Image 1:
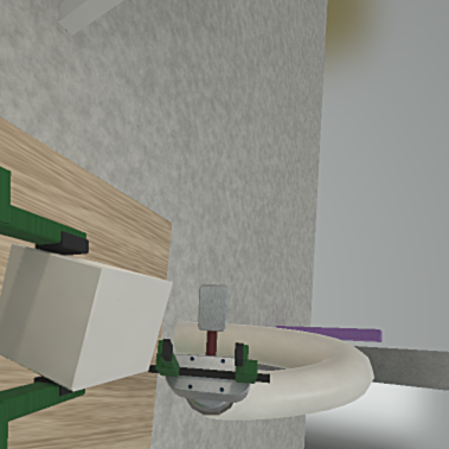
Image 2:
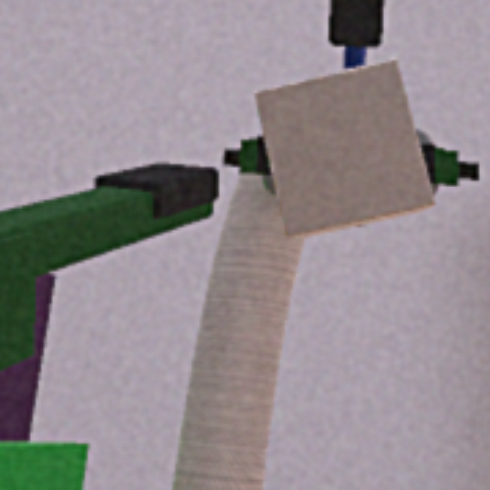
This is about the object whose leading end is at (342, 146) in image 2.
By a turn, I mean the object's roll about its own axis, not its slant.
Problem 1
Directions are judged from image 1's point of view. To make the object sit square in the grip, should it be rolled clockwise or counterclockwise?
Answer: Counterclockwise
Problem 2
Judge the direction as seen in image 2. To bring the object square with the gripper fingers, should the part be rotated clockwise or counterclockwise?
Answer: Clockwise
